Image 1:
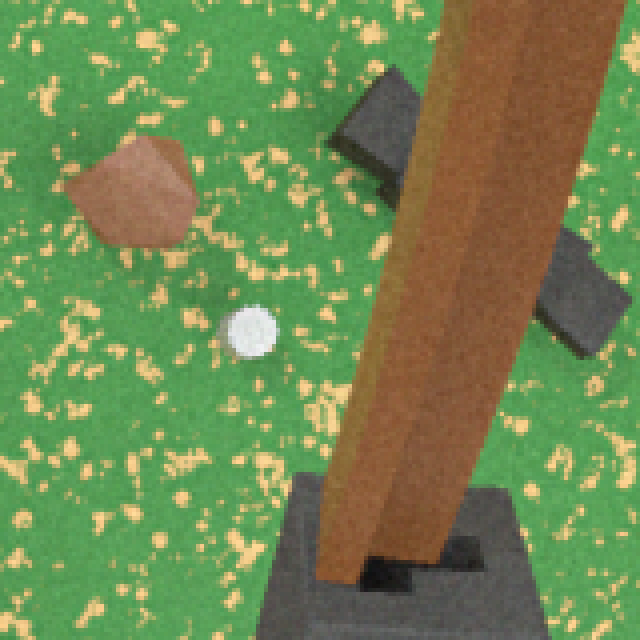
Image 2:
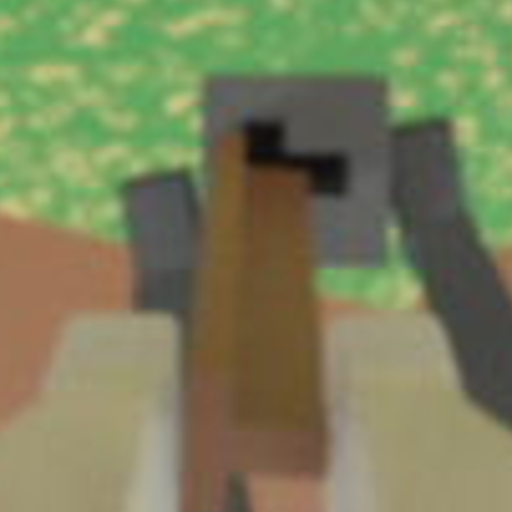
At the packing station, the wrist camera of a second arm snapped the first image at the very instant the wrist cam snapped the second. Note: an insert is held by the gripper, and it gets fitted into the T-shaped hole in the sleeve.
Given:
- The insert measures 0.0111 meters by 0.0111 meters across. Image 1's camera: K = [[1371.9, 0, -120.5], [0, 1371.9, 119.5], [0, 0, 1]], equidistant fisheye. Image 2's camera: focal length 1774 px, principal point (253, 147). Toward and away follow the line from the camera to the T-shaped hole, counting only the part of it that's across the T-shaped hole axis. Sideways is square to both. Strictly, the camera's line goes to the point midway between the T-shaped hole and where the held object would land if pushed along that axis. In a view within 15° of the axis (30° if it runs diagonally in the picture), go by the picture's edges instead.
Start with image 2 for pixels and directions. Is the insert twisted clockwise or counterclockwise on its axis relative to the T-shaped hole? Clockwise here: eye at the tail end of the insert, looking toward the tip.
clockwise
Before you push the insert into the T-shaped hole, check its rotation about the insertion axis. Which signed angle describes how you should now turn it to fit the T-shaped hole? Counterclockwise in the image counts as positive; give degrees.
+5°
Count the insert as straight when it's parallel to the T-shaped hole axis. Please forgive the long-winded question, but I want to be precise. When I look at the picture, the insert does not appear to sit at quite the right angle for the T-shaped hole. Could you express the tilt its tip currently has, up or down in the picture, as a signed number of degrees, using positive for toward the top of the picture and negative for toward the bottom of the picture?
+11°
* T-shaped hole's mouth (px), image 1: (418, 550)
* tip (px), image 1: (378, 540)
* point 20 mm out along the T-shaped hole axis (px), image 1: (470, 369)
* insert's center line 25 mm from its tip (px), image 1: (446, 336)
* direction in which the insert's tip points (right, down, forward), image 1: [0.02, 0.84, 0.55]
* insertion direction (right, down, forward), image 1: [-0.02, 0.92, 0.39]
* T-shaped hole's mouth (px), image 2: (294, 173)
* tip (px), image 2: (257, 184)
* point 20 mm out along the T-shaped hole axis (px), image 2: (299, 186)
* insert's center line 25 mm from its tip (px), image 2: (256, 246)
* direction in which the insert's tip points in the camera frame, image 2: [0.00, -0.24, 0.97]
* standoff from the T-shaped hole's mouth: 1.8 mm
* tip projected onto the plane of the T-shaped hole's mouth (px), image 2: (257, 183)
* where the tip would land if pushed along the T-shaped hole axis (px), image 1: (373, 555)
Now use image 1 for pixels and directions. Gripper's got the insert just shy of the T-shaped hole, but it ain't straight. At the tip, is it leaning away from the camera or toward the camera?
Away
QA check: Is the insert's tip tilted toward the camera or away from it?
The tip is tilted 10° away from the camera.
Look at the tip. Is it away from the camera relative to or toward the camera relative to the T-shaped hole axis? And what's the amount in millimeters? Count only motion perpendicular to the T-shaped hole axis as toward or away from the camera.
toward, 2.4 mm
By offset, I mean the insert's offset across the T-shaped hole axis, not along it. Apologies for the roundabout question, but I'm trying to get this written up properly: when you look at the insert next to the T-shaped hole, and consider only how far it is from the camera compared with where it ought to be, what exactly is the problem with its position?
It's too close to the camera
